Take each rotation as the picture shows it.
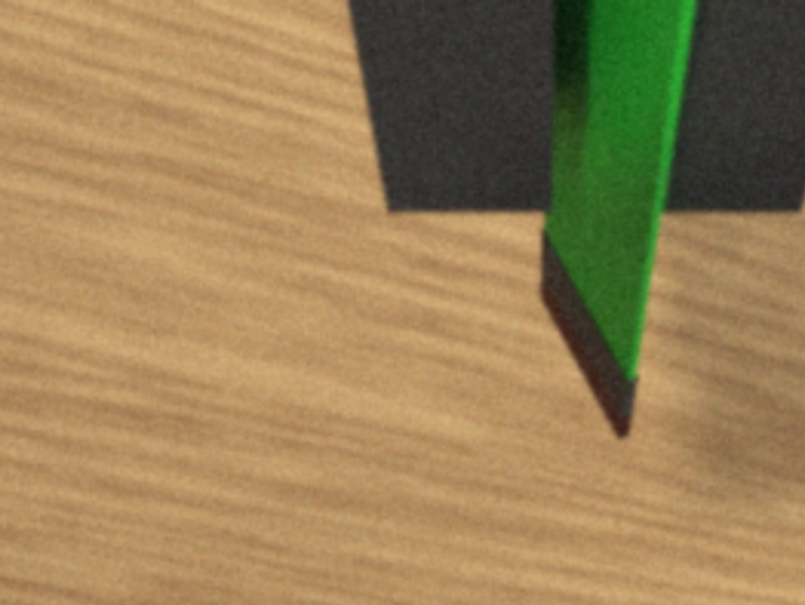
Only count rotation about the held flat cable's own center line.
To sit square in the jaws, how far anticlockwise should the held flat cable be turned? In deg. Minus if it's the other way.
-26
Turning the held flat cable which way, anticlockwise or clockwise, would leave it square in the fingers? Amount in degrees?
26 degrees clockwise
